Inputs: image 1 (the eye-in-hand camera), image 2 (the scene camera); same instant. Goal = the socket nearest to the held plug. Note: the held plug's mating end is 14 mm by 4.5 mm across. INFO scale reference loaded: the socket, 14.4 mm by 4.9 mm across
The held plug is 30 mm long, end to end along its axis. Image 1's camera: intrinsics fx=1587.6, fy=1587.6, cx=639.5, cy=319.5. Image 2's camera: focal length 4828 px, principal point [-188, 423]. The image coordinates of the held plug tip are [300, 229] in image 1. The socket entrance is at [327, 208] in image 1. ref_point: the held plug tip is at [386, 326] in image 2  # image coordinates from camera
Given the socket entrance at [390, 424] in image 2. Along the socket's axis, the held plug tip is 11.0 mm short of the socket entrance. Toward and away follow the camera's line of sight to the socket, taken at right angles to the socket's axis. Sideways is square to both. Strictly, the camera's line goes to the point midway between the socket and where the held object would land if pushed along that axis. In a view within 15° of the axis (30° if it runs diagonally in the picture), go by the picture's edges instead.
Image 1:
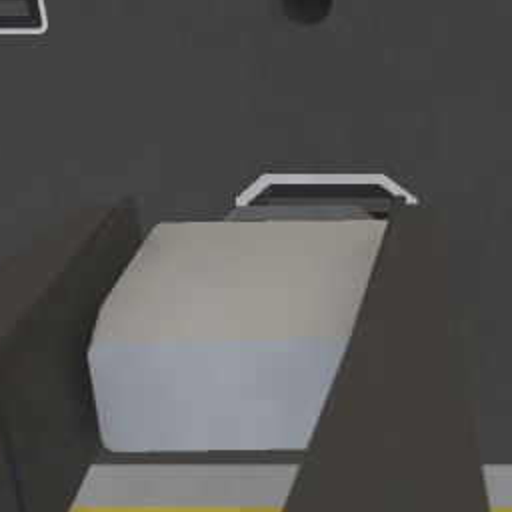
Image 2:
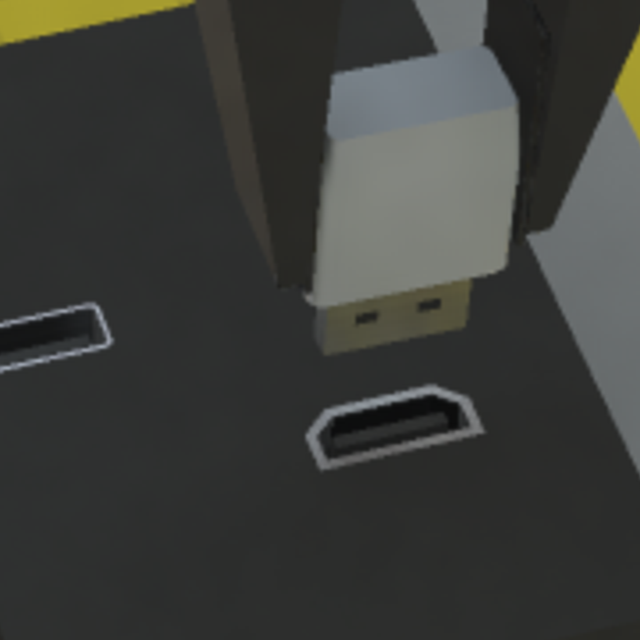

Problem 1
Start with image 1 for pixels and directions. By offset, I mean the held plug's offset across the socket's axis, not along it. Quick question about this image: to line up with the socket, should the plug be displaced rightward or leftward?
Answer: It should be displaced rightward.
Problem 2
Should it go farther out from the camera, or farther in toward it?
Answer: Farther out from the camera, 2.8 mm.
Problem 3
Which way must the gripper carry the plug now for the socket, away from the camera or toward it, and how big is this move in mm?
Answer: Away from the camera, 2.8 mm.
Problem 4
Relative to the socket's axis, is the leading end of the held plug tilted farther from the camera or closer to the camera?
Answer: Farther
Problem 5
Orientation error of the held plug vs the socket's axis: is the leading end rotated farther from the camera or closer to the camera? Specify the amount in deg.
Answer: Farther, 4.2°
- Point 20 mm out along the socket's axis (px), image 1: [284, 313]
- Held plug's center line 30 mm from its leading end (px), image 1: [227, 396]
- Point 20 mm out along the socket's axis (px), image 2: [404, 288]
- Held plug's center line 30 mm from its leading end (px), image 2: [411, 92]
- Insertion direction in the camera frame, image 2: [0.03, 0.62, 0.78]
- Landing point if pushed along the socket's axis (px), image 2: [379, 400]
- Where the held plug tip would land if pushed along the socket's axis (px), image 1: [322, 177]
